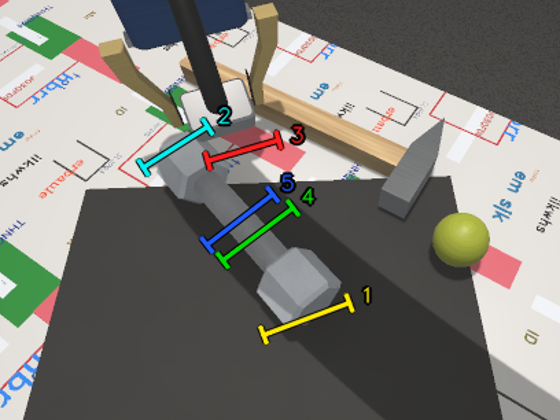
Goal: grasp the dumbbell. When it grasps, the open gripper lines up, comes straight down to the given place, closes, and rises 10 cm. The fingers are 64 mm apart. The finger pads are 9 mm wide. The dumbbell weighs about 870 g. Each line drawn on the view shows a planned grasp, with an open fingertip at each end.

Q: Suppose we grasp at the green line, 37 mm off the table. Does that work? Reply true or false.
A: false
